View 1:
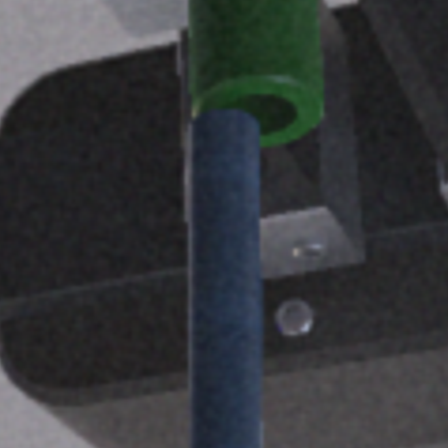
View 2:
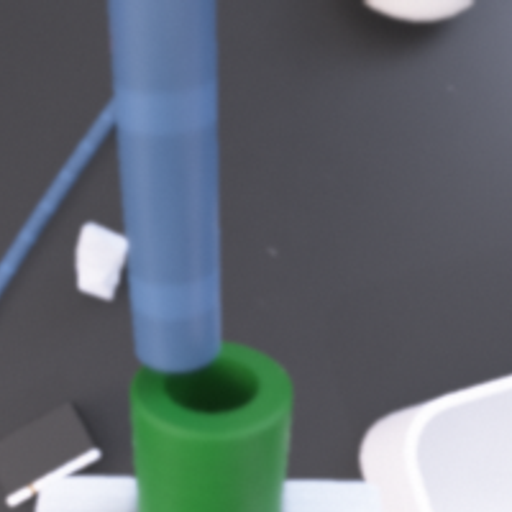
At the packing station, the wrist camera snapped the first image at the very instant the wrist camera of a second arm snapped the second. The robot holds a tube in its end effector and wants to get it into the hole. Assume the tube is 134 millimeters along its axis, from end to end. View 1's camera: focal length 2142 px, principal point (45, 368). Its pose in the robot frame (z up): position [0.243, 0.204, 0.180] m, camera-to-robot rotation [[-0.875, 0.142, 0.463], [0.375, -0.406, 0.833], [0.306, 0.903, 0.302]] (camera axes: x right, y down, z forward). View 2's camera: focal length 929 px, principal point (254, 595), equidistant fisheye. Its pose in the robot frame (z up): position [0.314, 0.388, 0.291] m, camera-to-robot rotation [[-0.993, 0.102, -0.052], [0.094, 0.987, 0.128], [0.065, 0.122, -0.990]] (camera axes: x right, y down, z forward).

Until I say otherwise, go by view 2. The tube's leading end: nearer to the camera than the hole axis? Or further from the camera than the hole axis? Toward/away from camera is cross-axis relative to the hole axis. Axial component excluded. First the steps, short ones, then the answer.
View 2: tip at (177, 346), hole at (211, 384)
View 1: tip at (223, 126), hole at (258, 115)
Let g be the gap along the axis, d the offset away from view 2's camera, and s the offset to the right in view 2
s ≈ -2.5 mm
In view 2 it looks 2.8 mm out along the axis: 0.8 g + 0.6 d + 0.01 s = 2.8
In view 1 it looks 0.8 mm out along the axis: 0.85 g - 0.5 d - 0.17 s = 0.8
Solving: g = 1.8 mm, d = 2.3 mm
Answer: further

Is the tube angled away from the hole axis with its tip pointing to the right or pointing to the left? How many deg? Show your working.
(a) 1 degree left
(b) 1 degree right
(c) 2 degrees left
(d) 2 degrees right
Tip at (177, 346)
20 mm back along its center line: (165, 89)
If it were straight, that would be at (177, 87)
The difference has a component of 12.1 px to the left
At about 16.34 px/mm, that's 12.1 / 16.34 = 0.7 mm
Its rear end leans asin(0.7 / 20) = 2° that way, so its tip points to the right
Answer: d

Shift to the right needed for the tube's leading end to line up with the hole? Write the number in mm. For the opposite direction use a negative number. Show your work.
Tip at (177, 346), hole at (211, 384)
Gap along the axis ≈ 1.8 mm
Pushed straight in, it lands at (178, 366)
Its miss has a component of 33.7 px to the left
Scale that way ≈ 13.56 px/mm
Offset = 33.7 / 13.56 = 2.5 mm
Answer: 2.5

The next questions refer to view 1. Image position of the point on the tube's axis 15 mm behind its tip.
(224, 278)

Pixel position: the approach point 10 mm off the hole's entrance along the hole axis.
(262, 212)

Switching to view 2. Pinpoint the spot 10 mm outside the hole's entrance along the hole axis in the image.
(214, 265)

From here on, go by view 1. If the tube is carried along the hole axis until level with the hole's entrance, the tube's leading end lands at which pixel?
(223, 109)
